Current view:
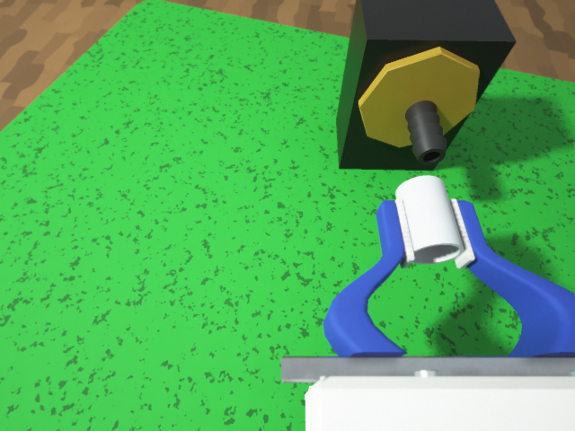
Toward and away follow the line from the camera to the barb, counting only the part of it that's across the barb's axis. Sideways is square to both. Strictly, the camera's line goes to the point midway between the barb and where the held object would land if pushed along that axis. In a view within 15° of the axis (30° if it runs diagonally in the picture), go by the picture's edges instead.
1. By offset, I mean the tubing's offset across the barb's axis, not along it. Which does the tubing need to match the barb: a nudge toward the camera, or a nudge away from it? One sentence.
It needs a nudge away from the camera.
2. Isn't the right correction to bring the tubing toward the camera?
No
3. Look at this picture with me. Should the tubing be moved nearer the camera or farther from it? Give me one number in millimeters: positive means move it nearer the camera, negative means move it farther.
-15 mm
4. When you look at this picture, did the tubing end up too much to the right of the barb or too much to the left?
left
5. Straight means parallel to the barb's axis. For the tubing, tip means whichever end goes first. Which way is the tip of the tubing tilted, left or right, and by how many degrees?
Left, 2 degrees
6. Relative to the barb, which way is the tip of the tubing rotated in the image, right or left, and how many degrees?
Left, 2 degrees
